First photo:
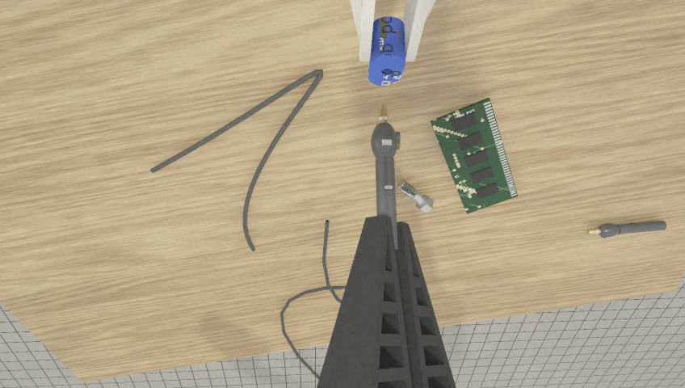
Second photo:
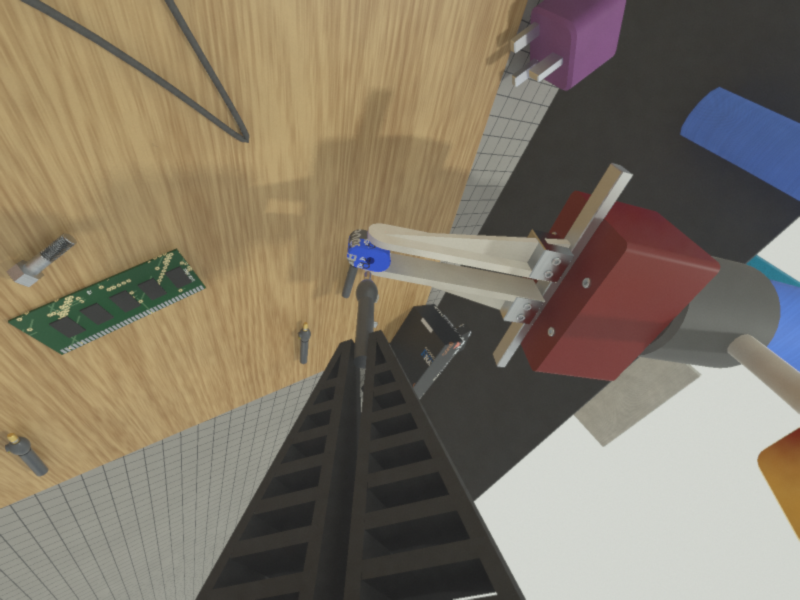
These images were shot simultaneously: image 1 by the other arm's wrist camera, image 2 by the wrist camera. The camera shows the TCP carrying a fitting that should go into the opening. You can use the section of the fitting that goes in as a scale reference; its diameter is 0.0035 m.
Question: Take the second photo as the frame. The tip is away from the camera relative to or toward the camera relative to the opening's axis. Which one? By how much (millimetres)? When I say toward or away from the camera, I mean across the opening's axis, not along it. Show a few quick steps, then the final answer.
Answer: The second photo: tip at (367, 273), opening at (370, 260)
The first photo: tip at (382, 105), opening at (387, 71)
Let g be the gap along the axis, d the offset away from the second photo's camera, and s the offset to the right in the second photo
s ≈ -0.9 mm
In the second photo it looks 5.6 mm out along the axis: 0.56 g + 0.83 d = 5.6
In the first photo it looks 11.7 mm out along the axis: 0.87 g - 0.05 d - 0.5 s = 11.7
Solving: g = 12.8 mm, d = -1.9 mm
=> toward, 1.9 mm
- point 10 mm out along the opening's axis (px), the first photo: (387, 96)
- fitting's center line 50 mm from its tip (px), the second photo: (363, 358)
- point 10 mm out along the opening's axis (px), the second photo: (370, 273)
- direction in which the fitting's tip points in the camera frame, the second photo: [-0.03, -0.64, 0.76]
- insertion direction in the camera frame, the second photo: [-0.05, -0.64, 0.77]
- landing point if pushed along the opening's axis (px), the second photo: (368, 257)
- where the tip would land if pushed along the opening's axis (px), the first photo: (382, 73)
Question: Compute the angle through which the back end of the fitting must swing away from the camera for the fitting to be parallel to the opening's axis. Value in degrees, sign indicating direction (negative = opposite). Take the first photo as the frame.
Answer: -1
